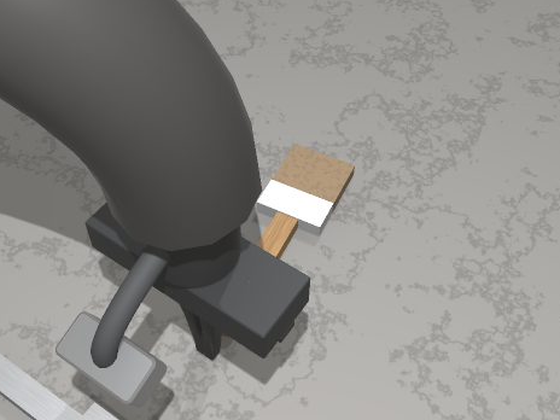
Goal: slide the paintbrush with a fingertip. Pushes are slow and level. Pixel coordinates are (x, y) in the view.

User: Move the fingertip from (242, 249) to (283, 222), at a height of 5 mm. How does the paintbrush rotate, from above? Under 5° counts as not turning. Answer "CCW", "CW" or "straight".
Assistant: CCW
